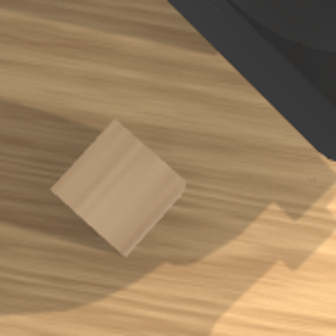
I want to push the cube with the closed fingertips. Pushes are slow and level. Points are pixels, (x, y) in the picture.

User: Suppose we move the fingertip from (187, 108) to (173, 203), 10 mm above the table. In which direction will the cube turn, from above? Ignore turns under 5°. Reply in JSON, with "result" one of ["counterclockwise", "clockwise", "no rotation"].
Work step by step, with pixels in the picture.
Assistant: In the picture, it goes mostly down.
The center of mass is at (120, 190).
The push's line passes right of the center of mass.
Pushing down, right of the center of mass, turns it clockwise.
Answer: {"result": "clockwise"}
